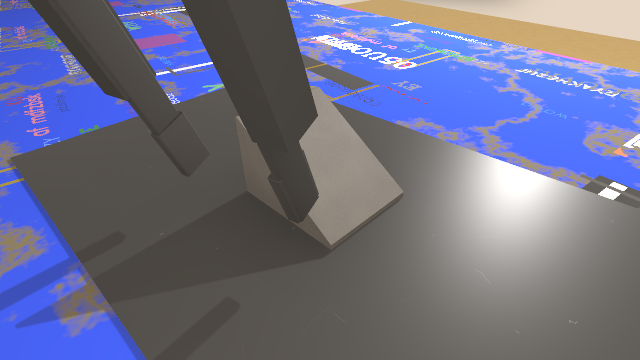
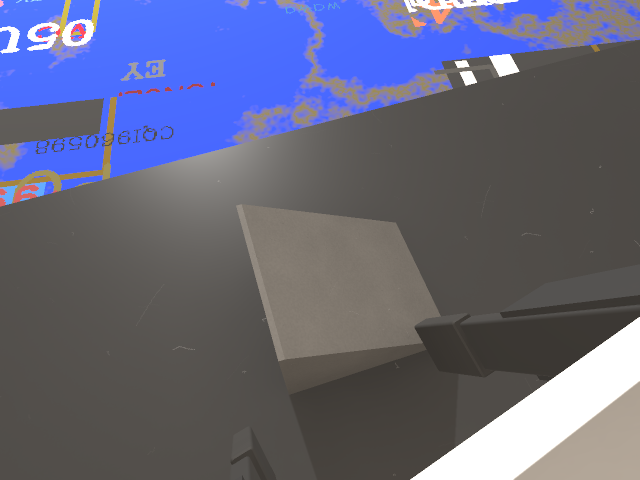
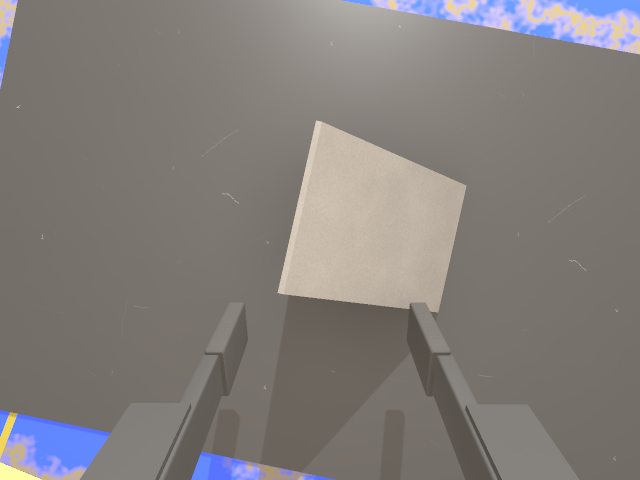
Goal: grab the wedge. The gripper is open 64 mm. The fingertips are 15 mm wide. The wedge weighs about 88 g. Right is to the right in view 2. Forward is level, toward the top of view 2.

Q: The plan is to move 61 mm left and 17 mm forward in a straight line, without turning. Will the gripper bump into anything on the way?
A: Yes
